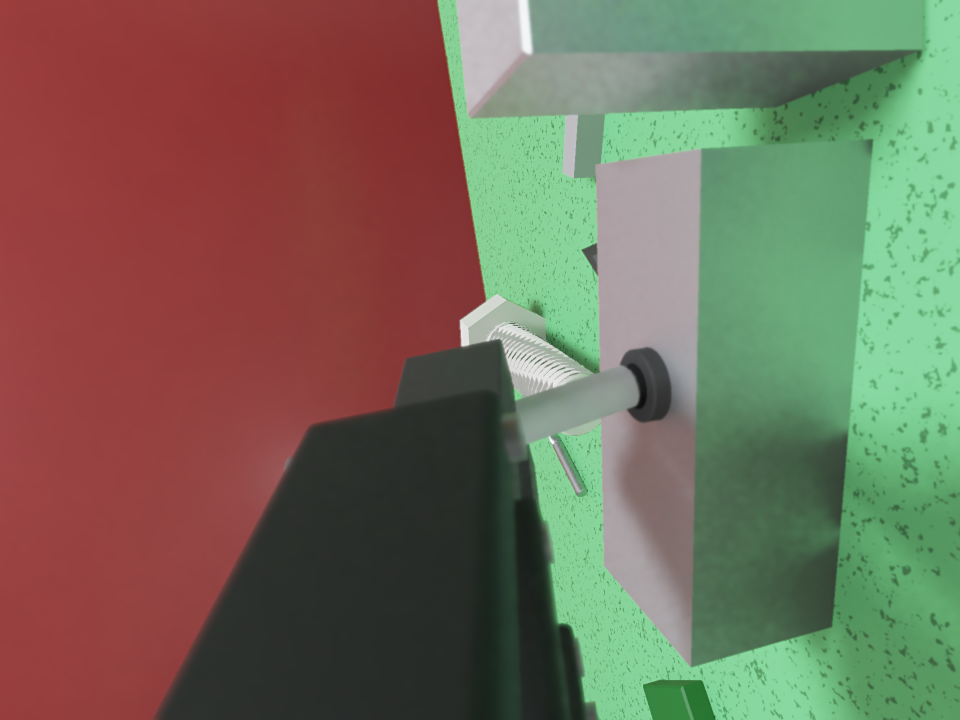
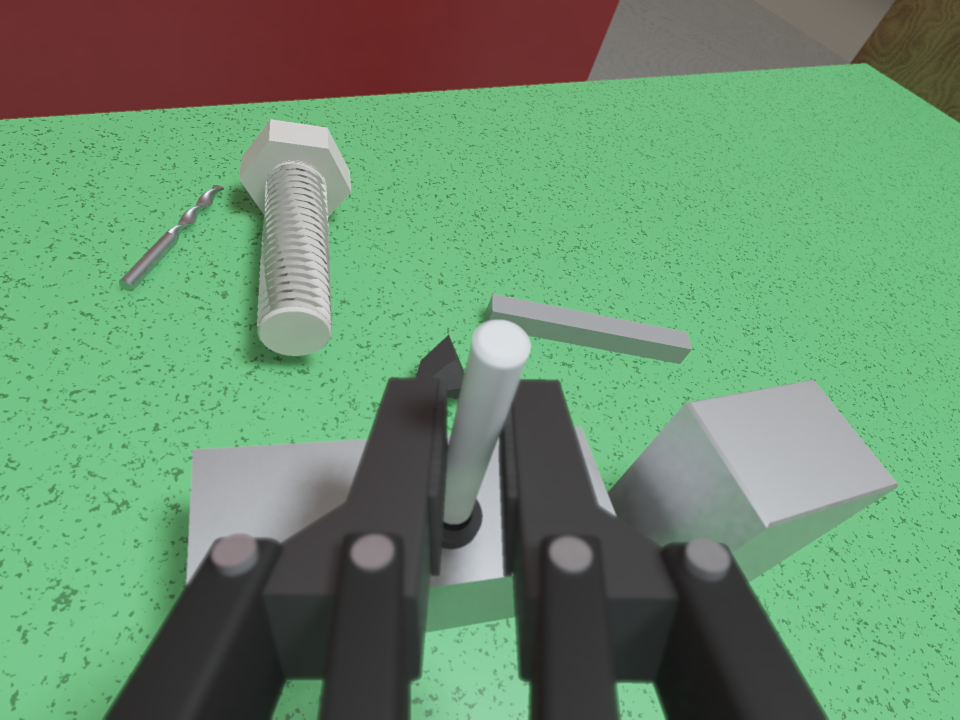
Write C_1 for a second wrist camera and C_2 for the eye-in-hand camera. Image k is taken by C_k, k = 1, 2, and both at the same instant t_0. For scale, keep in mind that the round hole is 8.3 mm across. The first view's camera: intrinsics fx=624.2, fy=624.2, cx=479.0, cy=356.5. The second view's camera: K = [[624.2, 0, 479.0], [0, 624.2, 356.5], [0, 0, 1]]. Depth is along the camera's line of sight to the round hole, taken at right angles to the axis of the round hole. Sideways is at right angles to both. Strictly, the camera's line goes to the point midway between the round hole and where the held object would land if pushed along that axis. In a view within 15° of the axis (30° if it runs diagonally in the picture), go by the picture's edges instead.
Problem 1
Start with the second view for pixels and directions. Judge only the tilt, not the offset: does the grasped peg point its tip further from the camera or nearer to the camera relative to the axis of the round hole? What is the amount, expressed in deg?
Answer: Further, 8.3°

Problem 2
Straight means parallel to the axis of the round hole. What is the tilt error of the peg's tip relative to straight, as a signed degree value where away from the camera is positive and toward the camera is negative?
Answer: +8.3°

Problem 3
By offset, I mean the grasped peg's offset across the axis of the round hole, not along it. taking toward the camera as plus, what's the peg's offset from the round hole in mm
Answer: -0.6 mm

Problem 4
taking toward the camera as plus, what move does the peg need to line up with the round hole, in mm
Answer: +0.6 mm

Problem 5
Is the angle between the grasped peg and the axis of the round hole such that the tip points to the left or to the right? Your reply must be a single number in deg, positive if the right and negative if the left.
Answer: 4.0

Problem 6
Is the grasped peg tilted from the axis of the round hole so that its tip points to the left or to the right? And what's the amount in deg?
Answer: Right, 4.0°

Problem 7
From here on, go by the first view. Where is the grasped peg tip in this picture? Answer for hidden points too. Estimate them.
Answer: x=629, y=384

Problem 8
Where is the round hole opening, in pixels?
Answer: x=634, y=386

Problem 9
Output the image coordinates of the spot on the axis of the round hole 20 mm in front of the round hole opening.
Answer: x=528, y=403

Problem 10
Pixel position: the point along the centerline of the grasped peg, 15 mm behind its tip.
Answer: x=554, y=410

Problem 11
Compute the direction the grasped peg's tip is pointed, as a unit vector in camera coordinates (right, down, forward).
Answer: [0.92, -0.28, 0.28]

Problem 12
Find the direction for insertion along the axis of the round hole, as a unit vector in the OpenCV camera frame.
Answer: [0.96, -0.13, 0.25]

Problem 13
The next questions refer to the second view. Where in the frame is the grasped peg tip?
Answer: x=453, y=507

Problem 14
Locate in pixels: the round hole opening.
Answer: x=452, y=511

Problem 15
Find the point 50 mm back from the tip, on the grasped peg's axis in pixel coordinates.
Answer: x=493, y=371

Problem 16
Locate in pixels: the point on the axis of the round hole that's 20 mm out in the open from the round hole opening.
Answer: x=478, y=461

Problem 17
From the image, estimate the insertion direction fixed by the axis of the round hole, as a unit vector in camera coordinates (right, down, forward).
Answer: [-0.26, 0.63, 0.73]

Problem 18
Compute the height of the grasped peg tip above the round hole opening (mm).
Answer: 0.6 mm

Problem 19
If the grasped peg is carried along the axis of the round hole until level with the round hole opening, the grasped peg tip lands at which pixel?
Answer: x=452, y=508

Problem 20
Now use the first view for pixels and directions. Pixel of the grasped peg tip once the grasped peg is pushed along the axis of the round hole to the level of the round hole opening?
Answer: x=633, y=384
